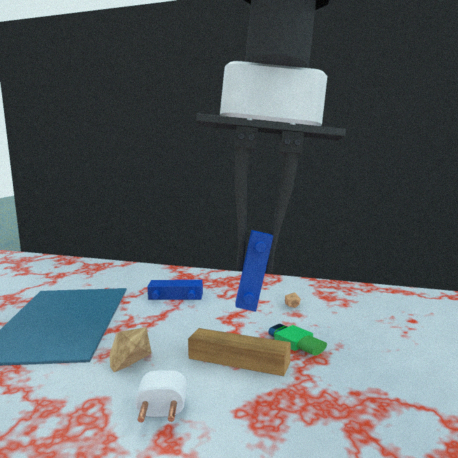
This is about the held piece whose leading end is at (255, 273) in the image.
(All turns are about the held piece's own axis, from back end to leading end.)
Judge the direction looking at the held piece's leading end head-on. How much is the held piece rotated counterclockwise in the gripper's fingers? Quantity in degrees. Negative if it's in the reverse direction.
-7

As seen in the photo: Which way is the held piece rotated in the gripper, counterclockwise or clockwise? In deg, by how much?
clockwise, 7°

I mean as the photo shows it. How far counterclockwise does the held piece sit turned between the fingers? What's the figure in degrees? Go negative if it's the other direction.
-7

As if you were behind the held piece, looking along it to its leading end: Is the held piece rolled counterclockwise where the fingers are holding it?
yes
